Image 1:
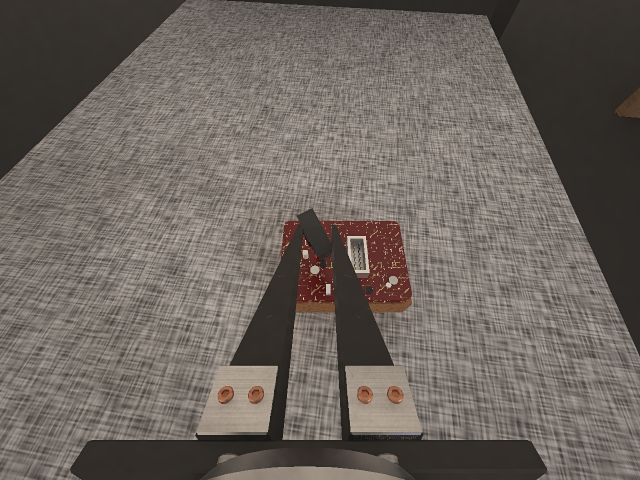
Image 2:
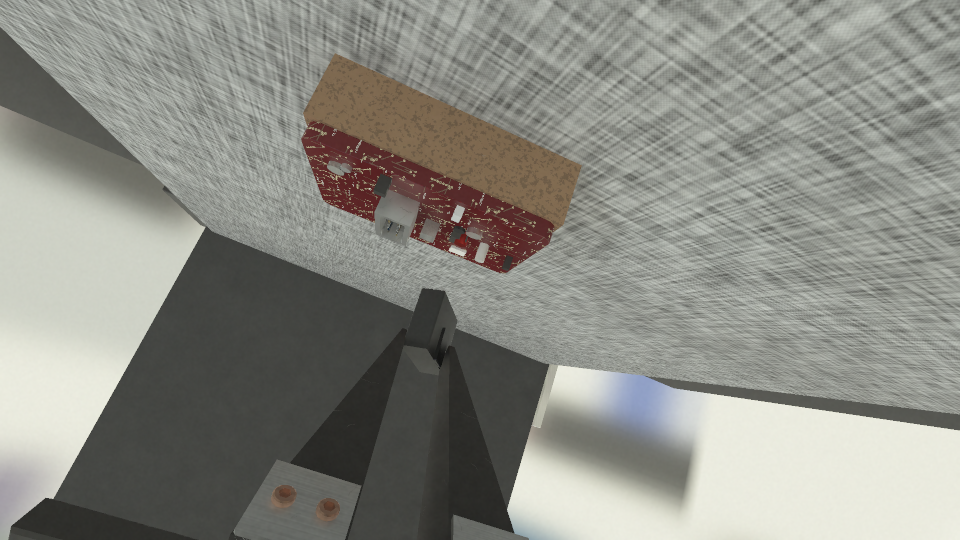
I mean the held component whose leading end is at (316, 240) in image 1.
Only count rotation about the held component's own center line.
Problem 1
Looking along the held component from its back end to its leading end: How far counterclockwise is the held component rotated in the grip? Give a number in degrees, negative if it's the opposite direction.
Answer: 27.2

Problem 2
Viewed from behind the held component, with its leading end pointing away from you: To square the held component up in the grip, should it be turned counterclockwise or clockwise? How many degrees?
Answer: Clockwise, 27.2°

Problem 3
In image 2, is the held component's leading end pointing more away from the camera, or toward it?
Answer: Away
